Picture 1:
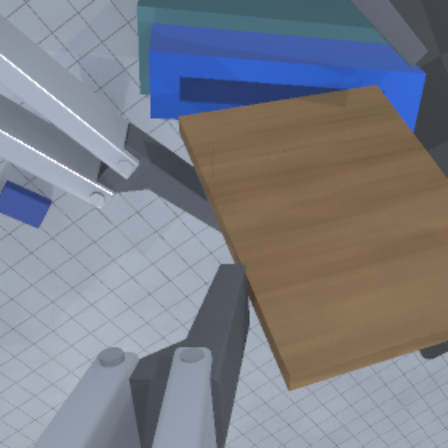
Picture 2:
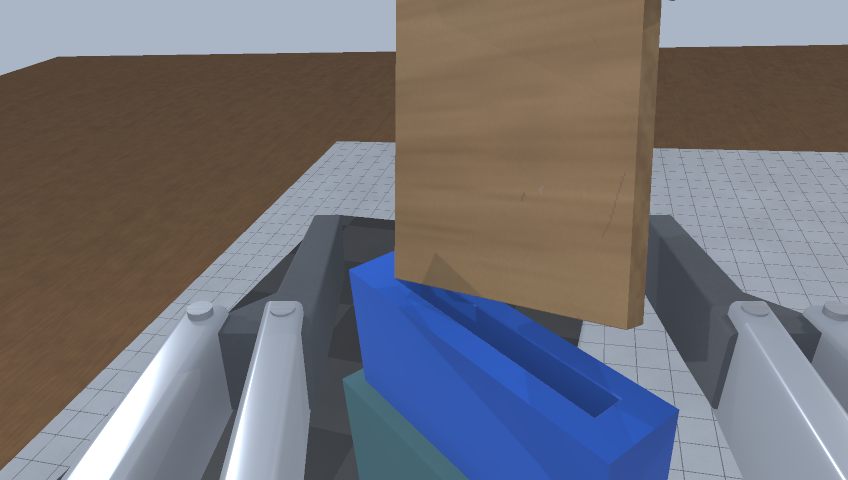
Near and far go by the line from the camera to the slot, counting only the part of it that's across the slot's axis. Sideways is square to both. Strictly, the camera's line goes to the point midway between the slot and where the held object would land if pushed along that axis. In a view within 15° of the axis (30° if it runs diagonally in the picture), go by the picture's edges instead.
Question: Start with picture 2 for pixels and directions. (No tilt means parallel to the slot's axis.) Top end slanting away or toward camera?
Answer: away
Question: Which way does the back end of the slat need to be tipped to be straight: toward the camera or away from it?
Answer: The back end needs to be tipped toward the camera.
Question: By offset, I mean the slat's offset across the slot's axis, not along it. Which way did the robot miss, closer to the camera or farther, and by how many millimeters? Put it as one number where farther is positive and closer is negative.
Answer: -1.5 mm
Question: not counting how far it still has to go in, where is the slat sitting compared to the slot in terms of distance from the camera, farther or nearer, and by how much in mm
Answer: nearer, 1.5 mm
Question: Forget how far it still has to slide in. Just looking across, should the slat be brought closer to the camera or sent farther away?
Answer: farther away
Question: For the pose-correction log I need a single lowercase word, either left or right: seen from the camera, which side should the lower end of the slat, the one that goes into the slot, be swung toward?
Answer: right
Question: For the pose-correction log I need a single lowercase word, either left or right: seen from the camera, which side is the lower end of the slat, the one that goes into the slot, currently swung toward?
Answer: left
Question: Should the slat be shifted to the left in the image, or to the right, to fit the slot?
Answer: It should be shifted to the left.
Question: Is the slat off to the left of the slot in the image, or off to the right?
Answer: It's off to the right.
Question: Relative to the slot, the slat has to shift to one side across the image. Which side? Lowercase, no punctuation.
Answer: left
